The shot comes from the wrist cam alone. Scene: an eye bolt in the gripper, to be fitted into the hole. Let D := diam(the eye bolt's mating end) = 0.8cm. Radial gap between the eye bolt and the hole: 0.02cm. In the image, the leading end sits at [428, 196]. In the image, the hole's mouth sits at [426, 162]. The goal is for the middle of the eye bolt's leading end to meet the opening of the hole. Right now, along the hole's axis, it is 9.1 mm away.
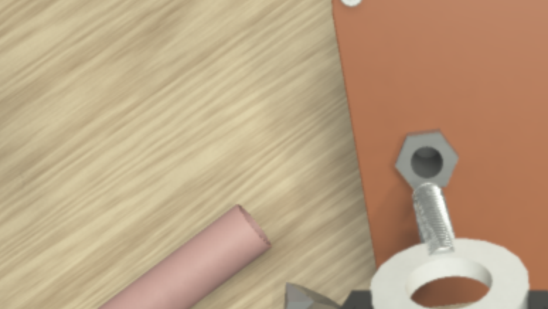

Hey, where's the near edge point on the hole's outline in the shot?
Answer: [426, 146]
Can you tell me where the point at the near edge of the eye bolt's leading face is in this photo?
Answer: [428, 182]
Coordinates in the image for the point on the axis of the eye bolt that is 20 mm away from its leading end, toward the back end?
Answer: [437, 239]
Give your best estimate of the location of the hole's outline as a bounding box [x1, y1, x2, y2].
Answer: [410, 146, 443, 178]
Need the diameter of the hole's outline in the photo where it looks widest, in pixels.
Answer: 33 px
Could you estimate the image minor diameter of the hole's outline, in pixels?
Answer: 32 px
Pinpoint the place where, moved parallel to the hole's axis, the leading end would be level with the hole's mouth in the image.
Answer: [427, 185]
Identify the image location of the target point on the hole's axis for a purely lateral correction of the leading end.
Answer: [427, 172]
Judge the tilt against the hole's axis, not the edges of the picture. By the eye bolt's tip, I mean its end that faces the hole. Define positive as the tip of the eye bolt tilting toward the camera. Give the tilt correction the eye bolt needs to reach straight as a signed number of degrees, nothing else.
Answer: -12
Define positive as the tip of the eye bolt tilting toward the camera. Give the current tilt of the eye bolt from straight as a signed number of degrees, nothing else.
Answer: 12
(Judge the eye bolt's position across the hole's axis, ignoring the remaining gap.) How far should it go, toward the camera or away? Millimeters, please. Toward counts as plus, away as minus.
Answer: +6 mm
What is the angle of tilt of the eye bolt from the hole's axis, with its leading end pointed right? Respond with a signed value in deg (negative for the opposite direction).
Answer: -6
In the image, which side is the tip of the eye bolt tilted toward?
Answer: Left
